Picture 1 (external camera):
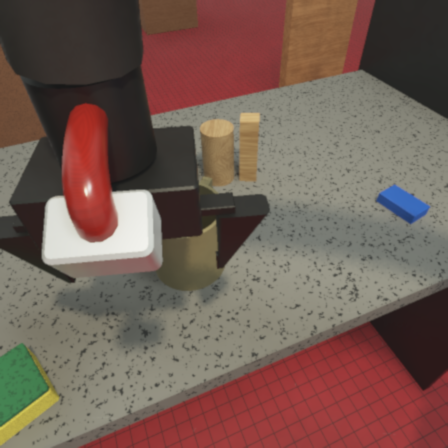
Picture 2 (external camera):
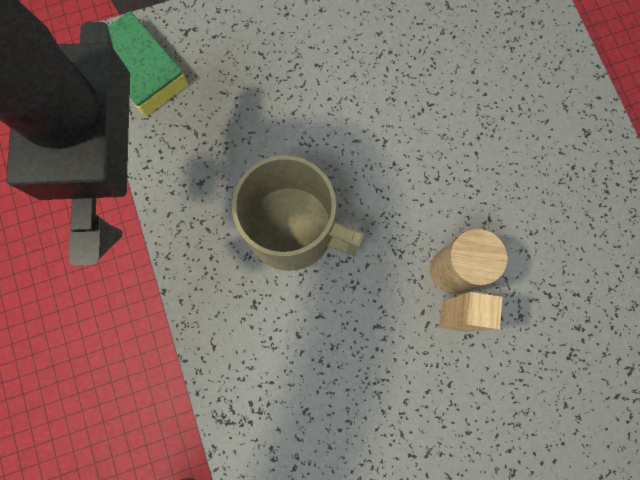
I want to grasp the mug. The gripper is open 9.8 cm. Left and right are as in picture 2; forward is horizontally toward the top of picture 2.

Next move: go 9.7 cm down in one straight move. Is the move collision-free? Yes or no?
Yes
